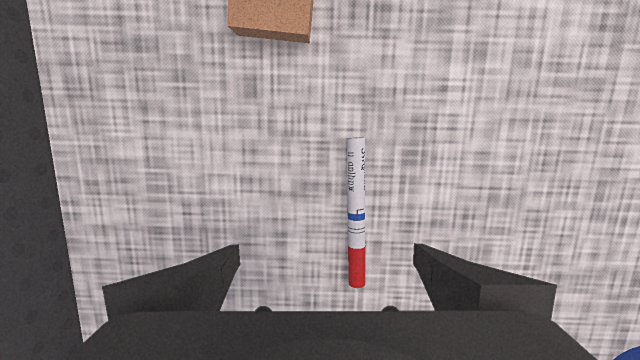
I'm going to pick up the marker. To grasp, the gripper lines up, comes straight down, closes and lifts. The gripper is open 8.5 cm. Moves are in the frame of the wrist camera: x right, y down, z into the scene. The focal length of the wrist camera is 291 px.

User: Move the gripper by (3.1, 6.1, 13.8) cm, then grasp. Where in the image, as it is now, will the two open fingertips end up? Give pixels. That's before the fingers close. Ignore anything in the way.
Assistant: (310, 281) and (399, 280)

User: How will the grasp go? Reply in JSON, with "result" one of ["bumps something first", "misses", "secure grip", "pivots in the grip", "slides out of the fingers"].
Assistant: {"result": "secure grip"}

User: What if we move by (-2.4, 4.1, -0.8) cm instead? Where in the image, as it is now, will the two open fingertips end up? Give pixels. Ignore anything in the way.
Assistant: (183, 346) and (366, 346)

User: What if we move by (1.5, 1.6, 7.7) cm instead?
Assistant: (287, 248) and (399, 248)

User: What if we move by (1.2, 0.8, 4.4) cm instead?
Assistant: (276, 249) and (409, 248)

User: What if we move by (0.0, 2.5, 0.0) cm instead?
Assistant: (239, 305) and (413, 305)

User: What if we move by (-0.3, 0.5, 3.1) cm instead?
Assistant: (249, 250) and (391, 249)

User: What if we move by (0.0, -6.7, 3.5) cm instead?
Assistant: (255, 130) and (394, 128)

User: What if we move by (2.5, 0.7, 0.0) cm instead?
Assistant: (290, 269) and (464, 268)

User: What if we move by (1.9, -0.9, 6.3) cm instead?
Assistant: (290, 219) and (411, 218)
